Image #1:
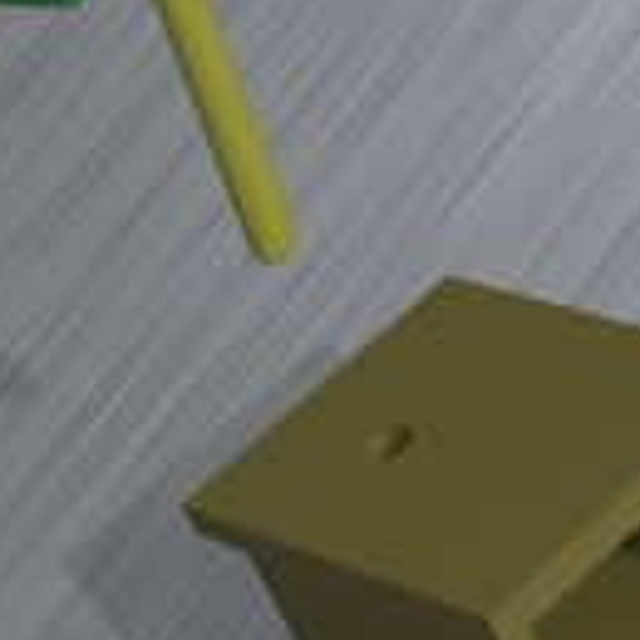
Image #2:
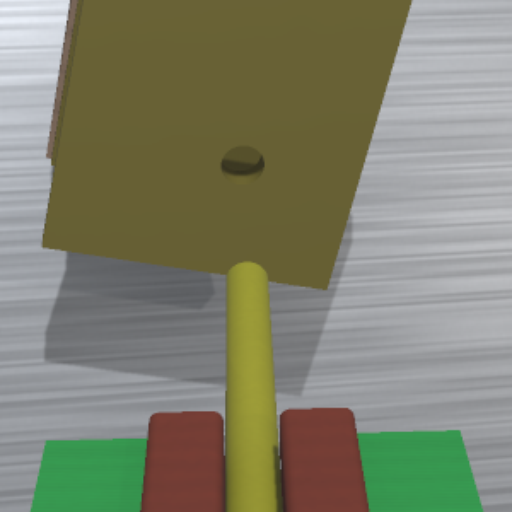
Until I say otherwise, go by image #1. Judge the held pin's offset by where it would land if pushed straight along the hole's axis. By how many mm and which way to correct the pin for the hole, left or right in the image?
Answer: 1.0 mm right
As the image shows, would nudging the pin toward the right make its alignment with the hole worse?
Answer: No
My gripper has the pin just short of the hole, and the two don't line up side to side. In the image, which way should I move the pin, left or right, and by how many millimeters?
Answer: Right, 1.0 mm
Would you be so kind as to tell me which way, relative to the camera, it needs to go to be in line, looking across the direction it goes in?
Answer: Toward the camera
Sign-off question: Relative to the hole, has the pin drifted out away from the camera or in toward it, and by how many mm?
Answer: Out away from the camera, 3.1 mm
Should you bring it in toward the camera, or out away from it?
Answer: In toward the camera
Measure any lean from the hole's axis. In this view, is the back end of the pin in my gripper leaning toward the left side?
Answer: No
